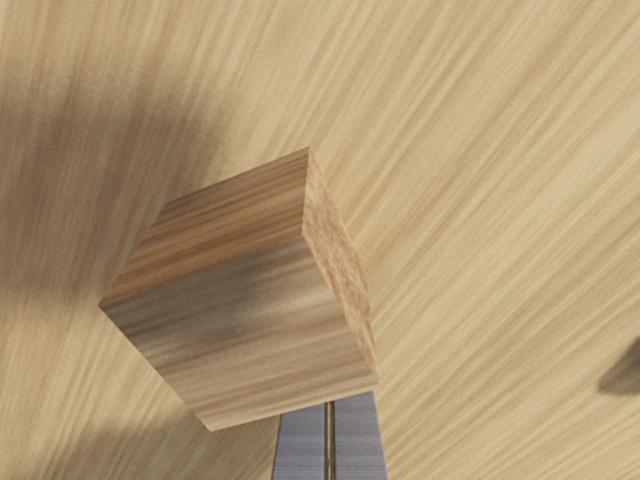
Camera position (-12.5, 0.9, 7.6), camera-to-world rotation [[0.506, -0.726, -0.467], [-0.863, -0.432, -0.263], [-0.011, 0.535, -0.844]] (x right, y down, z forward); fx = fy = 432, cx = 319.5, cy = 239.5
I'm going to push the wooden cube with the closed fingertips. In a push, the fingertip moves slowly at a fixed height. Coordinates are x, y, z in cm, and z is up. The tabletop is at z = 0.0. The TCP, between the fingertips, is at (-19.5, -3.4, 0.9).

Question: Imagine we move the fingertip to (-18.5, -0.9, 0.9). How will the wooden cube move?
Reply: It slides, and turns clockwise by about 25° (seen from above).

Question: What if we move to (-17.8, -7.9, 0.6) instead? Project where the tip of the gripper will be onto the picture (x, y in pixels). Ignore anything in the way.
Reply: (519, 399)

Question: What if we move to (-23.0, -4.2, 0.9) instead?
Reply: (287, 465)
